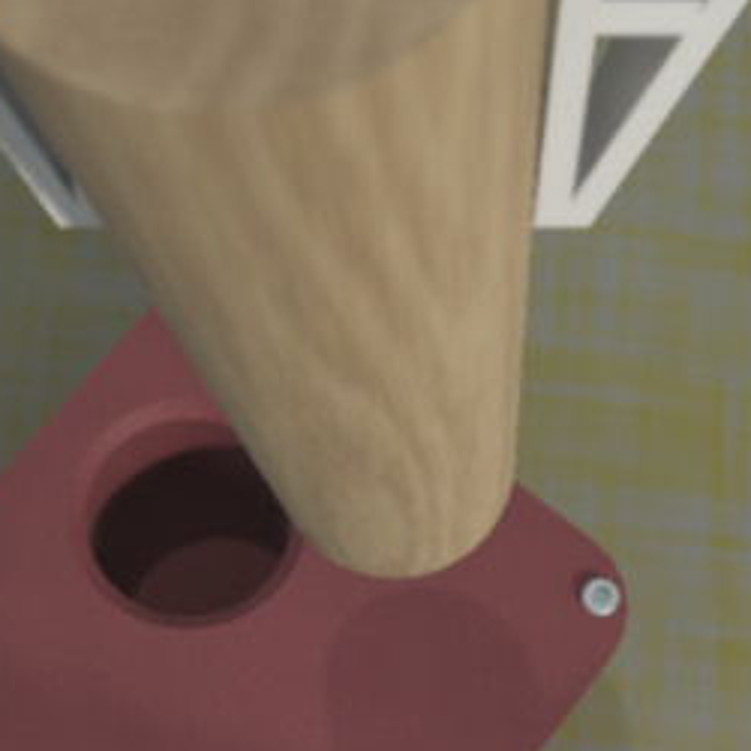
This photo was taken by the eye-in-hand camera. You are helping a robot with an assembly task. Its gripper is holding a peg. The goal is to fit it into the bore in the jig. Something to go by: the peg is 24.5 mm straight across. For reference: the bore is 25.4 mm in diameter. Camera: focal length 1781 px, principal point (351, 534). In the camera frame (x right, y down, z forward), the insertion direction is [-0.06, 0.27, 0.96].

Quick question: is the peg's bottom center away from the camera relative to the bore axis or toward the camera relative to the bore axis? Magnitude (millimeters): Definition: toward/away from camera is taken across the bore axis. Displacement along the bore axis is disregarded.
toward, 2.9 mm
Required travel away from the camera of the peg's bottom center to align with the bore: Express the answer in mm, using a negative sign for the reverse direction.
2.9
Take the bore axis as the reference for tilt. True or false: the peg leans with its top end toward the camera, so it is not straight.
True
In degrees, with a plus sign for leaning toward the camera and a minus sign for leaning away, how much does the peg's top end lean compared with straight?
+6.9°
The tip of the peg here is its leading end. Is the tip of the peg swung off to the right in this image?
Yes.
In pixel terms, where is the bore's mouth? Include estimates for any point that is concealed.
(188, 511)
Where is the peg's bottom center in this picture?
(394, 459)
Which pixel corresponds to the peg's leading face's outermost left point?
(276, 451)
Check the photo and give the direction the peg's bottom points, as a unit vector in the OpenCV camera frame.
[0.08, 0.16, 0.98]
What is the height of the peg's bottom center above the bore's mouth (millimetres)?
36.2 mm
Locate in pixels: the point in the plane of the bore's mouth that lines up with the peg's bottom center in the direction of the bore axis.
(369, 551)
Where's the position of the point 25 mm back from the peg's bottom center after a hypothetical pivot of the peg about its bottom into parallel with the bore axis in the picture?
(419, 373)
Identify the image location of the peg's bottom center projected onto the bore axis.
(179, 412)
